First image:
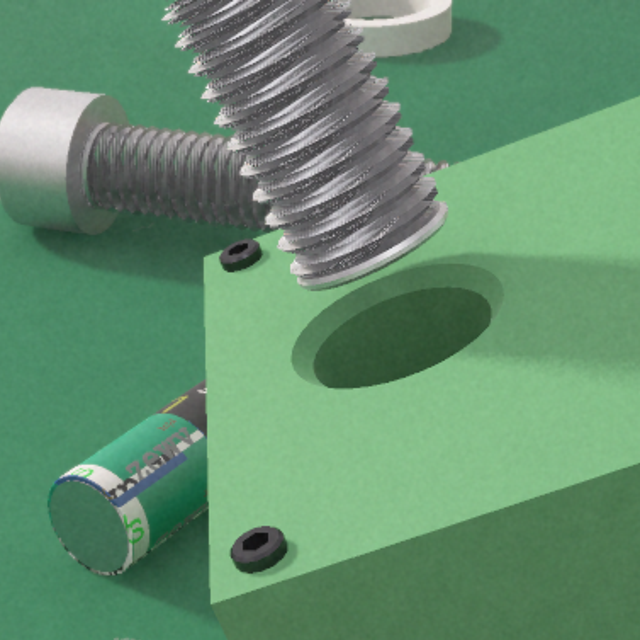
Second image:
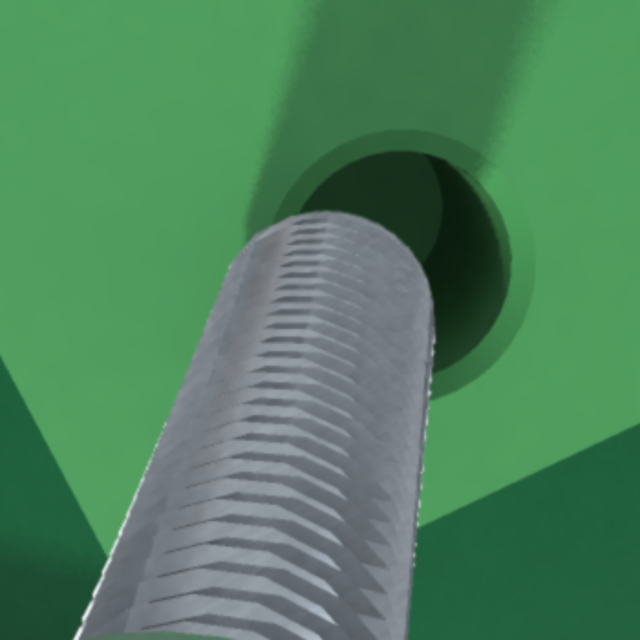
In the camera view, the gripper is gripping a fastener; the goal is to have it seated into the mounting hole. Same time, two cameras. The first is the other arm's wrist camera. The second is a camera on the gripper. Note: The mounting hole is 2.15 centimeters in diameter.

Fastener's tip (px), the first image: (375, 251)
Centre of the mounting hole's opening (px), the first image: (395, 324)
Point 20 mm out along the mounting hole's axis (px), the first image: (337, 170)
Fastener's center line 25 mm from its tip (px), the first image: (278, 56)
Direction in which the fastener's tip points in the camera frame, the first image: [0.46, 0.83, 0.30]
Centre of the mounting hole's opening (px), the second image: (399, 270)
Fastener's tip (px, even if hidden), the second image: (327, 313)
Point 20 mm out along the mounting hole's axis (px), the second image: (419, 298)
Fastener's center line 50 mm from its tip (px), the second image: (272, 542)
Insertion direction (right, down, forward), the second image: [0.02, -0.31, 0.95]
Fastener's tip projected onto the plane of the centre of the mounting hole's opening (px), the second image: (325, 304)
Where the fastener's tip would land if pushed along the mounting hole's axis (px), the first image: (391, 294)
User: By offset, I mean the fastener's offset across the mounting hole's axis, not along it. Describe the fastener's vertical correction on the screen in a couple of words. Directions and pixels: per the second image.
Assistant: Move it up
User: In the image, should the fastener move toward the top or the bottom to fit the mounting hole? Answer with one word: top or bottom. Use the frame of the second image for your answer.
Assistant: top
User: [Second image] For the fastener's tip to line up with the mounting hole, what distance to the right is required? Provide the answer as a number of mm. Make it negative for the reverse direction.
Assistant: +6.9
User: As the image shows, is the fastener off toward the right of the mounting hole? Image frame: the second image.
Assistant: No
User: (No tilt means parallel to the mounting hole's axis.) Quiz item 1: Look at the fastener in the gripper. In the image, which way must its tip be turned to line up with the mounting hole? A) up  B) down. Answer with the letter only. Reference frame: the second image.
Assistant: B
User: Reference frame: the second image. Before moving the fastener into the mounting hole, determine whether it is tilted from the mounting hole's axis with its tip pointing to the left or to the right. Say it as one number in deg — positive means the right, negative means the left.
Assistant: +7
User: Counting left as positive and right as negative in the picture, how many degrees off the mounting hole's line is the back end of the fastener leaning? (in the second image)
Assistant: 7°
